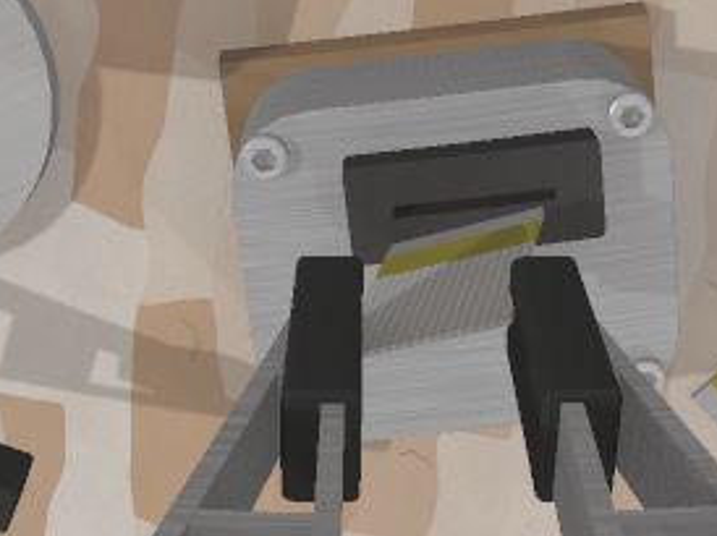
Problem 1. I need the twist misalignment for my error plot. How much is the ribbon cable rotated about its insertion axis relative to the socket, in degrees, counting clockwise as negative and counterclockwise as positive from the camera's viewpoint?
14°

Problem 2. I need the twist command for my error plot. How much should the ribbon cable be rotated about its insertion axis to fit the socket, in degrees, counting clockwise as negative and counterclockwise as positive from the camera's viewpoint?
-14°

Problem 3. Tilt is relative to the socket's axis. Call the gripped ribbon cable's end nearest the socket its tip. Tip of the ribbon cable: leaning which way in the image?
Right

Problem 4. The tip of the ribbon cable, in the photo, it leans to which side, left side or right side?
right

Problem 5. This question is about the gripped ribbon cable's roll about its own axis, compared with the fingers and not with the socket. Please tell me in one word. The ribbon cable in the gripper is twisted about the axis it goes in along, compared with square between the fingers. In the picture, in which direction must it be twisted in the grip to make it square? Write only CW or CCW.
CW

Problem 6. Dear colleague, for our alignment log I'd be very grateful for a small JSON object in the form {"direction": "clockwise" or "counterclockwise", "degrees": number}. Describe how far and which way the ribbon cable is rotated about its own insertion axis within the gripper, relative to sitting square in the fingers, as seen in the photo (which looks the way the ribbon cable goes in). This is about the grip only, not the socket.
{"direction": "counterclockwise", "degrees": 21}

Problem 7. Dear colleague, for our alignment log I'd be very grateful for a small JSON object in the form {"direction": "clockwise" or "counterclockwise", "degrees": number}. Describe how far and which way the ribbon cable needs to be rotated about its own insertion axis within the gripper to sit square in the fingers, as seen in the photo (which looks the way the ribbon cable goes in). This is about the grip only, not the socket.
{"direction": "clockwise", "degrees": 21}

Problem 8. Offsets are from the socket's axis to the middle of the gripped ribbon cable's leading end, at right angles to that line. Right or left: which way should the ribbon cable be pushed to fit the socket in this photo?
It should be pushed to the right.

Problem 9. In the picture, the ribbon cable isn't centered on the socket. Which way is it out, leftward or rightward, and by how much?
Leftward, 1.7 mm

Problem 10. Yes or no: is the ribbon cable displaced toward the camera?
No

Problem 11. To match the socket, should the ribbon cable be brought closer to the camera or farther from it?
Closer
